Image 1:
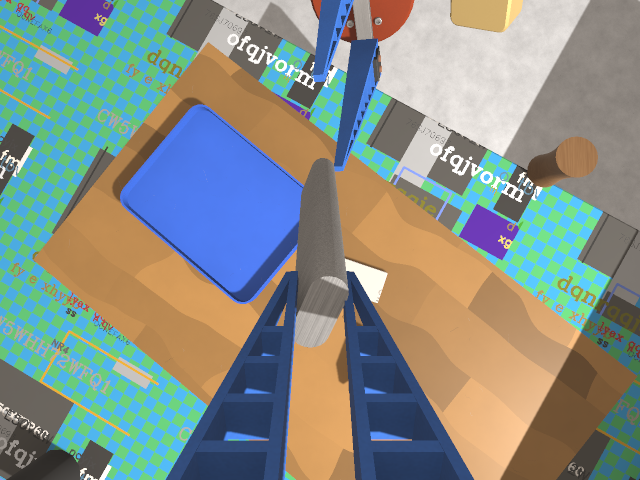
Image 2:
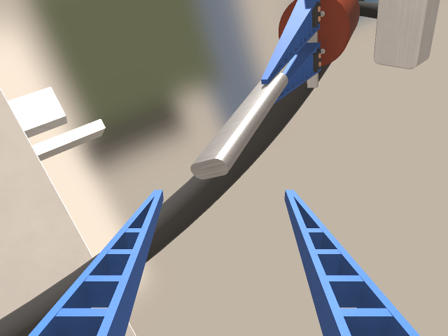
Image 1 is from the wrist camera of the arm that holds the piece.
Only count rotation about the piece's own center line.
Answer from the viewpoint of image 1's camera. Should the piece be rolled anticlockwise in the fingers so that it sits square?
yes
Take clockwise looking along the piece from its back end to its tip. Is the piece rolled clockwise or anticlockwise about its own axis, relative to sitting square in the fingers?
clockwise
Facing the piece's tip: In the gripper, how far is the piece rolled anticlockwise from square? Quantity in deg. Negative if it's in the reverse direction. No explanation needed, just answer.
21
